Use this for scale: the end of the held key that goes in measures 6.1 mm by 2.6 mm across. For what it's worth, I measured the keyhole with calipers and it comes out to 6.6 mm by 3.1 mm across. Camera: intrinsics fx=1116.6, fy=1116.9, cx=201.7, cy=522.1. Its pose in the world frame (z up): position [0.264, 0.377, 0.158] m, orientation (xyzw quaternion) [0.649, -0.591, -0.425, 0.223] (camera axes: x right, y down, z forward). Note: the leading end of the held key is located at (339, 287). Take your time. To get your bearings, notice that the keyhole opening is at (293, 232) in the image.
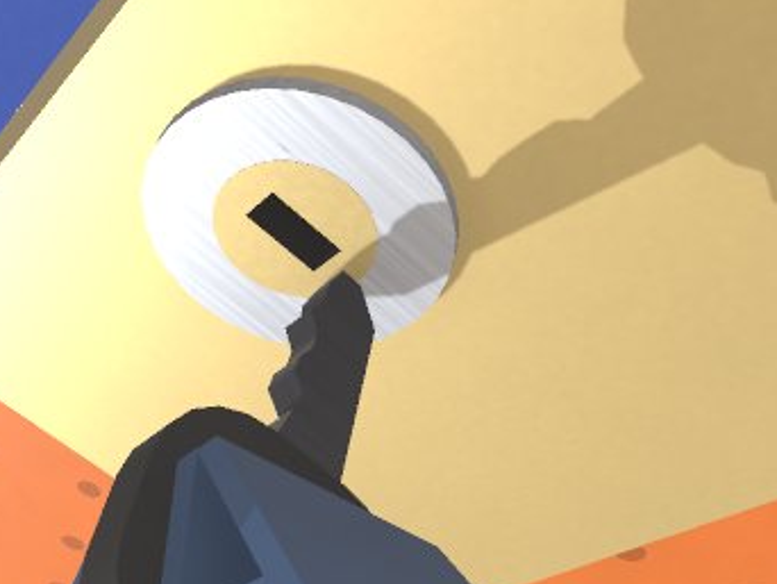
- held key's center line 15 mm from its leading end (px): (301, 431)
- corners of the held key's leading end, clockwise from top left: (318, 288), (343, 270), (360, 285), (335, 303)
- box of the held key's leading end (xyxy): [318, 270, 360, 303]
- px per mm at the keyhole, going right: 14.0
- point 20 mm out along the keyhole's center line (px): (214, 443)
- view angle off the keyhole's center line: 42.1°
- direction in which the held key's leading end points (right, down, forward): [0.24, -0.76, 0.61]

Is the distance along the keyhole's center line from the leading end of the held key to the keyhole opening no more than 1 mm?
yes
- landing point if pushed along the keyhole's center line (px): (340, 284)

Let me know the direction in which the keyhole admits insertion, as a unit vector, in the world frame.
[0.00, 0.00, -1.00]

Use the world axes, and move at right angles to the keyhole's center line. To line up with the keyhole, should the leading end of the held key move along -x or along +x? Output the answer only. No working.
+x

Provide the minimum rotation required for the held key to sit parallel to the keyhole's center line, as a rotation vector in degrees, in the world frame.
[-3, -4, 0]

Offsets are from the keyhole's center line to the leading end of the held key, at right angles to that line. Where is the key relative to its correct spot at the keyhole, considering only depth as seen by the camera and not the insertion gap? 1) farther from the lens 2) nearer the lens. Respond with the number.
1

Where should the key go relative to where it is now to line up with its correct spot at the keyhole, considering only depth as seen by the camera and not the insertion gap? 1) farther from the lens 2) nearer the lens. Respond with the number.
2

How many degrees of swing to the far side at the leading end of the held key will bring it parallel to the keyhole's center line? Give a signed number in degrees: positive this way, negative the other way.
-4.8

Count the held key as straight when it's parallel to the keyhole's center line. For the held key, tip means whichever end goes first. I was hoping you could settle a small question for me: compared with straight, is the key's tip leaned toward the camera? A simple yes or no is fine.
No
